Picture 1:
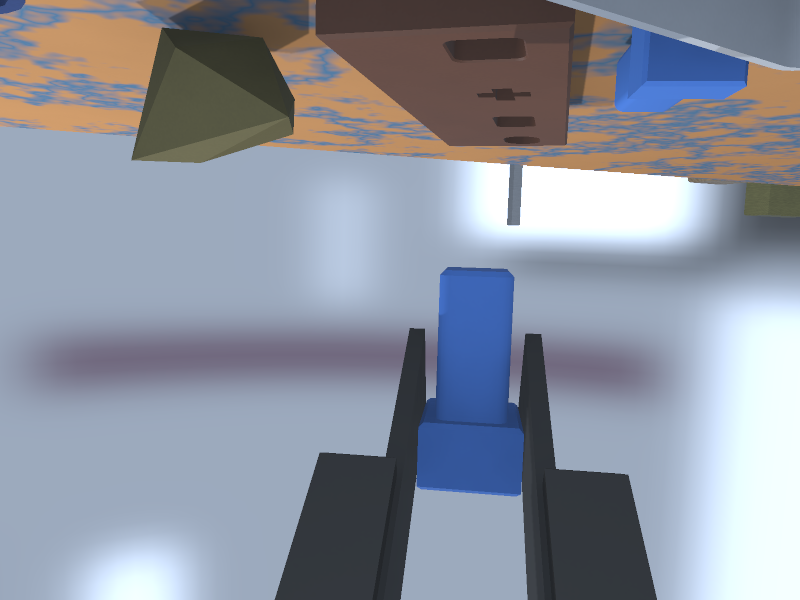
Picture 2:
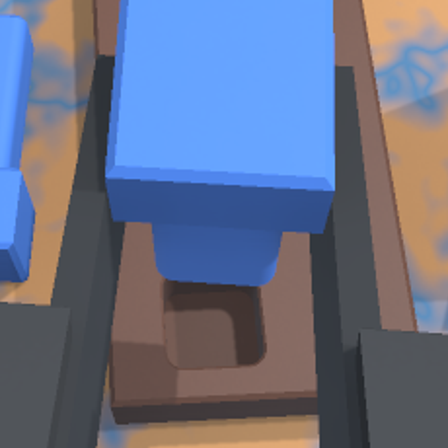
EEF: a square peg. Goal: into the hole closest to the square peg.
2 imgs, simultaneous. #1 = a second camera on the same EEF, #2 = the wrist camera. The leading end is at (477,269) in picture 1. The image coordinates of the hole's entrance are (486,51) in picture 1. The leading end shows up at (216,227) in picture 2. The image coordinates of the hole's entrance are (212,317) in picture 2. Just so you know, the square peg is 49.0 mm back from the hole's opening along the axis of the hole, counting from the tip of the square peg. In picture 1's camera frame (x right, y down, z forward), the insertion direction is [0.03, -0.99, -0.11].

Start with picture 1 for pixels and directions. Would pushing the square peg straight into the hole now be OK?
No. Twist the square peg 7° counterclockwise, as seen from its back end. Then push it straight in.
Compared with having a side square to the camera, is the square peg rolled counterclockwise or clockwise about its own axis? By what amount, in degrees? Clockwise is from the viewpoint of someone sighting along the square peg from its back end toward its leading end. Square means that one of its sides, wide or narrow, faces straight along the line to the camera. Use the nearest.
0°
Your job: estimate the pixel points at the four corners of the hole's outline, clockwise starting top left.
(442,41), (522,37), (526,60), (455,62)
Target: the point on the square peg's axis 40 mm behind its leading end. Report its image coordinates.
(470,435)
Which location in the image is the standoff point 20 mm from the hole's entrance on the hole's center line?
(482,142)
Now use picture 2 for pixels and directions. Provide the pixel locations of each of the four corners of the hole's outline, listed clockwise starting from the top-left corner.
(161,272), (255,267), (265,363), (167,368)
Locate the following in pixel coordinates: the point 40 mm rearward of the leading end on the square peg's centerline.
(221,113)
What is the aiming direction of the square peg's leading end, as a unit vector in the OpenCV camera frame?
[0.09, 0.48, 0.87]
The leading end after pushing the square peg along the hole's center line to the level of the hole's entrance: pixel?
(212,316)
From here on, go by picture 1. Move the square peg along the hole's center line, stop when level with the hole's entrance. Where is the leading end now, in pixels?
(486,51)
